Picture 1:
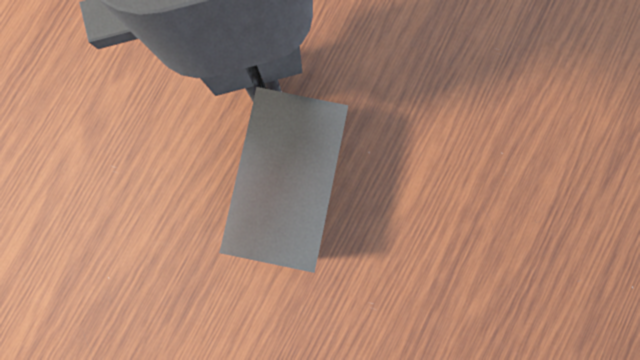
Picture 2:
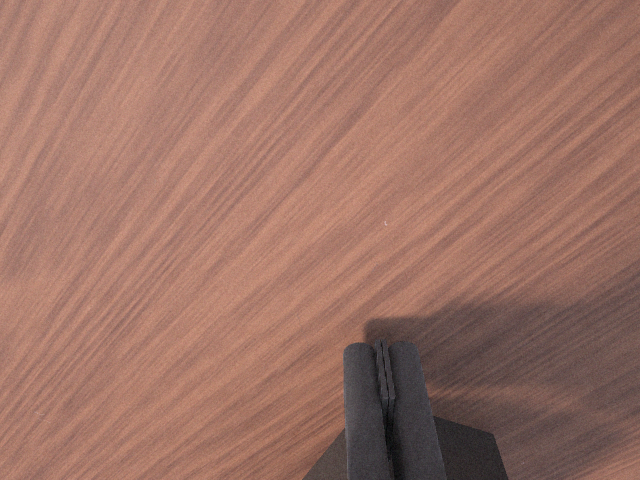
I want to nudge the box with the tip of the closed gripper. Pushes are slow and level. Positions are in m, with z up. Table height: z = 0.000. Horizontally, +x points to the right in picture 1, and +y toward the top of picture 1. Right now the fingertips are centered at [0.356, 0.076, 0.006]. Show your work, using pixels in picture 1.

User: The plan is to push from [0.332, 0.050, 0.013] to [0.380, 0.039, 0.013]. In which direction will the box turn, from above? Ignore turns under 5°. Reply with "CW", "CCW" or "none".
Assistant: Center of mass: [289, 183]
Path: [212, 128] to [308, 151]
Looking along the push, its line passes 0.018 m left of the center of mass.
Pushing on the left turns it clockwise.
Answer: CW
